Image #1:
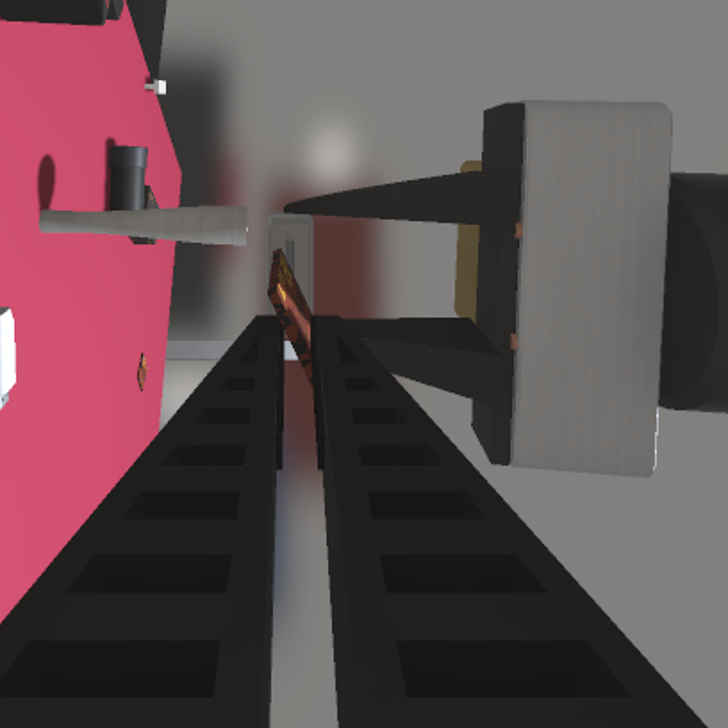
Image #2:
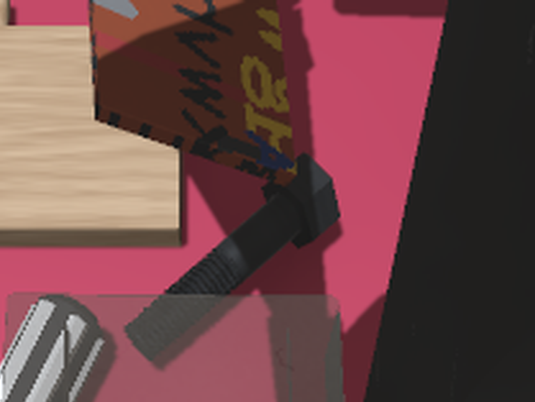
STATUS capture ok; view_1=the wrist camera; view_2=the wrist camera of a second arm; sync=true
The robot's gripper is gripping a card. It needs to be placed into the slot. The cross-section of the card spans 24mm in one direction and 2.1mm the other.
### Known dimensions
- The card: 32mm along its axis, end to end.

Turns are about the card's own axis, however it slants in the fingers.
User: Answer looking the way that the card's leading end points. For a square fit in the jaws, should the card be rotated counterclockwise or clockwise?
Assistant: clockwise
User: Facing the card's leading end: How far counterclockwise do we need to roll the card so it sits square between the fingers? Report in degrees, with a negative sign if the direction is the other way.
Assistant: 24.7
